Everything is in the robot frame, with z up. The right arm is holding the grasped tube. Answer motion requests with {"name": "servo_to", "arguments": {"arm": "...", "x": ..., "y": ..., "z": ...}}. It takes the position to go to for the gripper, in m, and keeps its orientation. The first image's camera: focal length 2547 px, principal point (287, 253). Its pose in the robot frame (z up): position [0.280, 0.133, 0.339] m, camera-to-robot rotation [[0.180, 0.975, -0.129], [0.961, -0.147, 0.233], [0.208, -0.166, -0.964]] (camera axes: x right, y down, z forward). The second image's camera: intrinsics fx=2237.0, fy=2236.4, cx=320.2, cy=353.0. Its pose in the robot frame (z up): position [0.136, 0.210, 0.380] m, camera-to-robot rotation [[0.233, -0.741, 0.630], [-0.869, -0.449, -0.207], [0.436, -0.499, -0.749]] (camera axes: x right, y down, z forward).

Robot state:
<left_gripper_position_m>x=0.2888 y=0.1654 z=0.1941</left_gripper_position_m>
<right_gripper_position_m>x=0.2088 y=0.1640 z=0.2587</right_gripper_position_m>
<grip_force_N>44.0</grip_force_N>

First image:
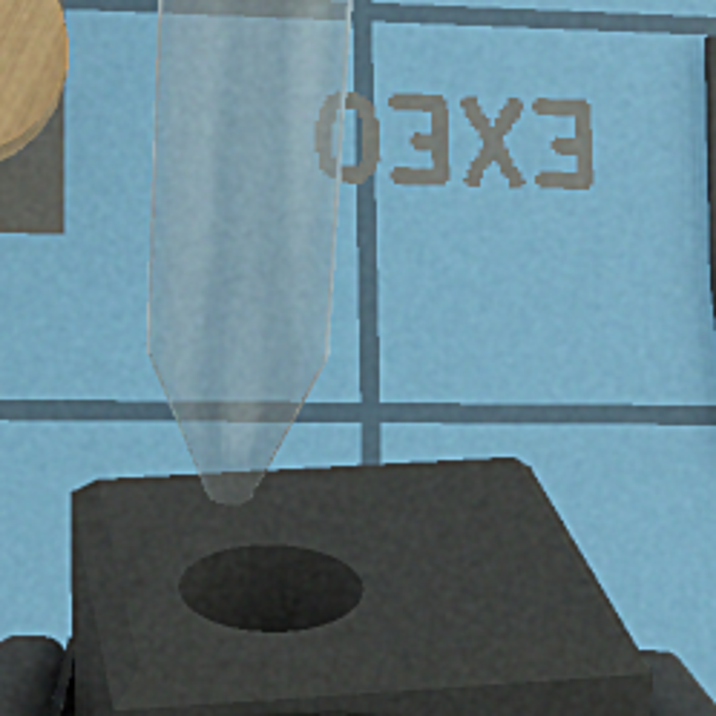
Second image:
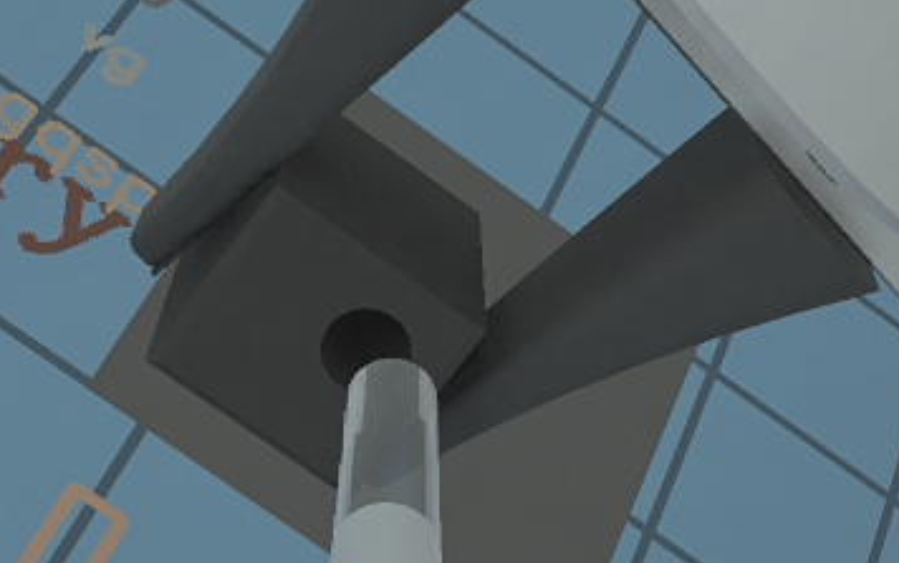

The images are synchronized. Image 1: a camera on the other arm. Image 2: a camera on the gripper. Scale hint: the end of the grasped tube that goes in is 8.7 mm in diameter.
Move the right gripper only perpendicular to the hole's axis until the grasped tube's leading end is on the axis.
{"name": "servo_to", "arguments": {"arm": "right", "x": 0.2083, "y": 0.1665, "z": 0.2575}}
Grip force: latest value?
44.0 N
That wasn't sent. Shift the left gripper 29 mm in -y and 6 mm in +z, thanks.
{"name": "servo_to", "arguments": {"arm": "left", "x": 0.2888, "y": 0.1364, "z": 0.2001}}
